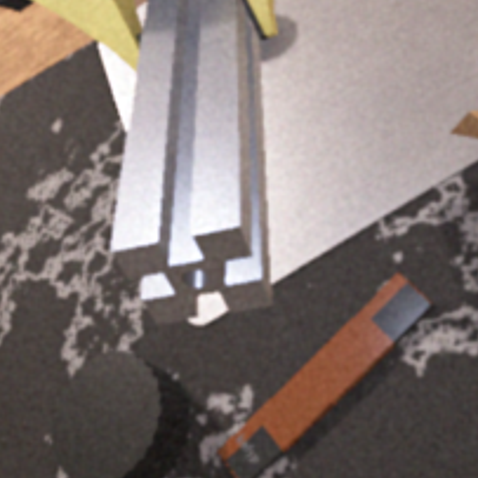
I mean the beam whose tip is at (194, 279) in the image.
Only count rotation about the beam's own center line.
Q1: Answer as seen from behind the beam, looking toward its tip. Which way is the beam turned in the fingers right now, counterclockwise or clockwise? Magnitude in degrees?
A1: Counterclockwise, 14 degrees

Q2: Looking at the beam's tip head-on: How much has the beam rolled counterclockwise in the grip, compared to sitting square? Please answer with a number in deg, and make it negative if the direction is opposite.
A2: -14

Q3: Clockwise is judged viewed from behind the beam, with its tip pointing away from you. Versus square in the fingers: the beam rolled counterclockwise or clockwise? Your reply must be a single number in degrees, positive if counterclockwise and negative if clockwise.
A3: 14

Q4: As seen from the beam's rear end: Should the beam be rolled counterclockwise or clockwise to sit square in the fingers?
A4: Clockwise
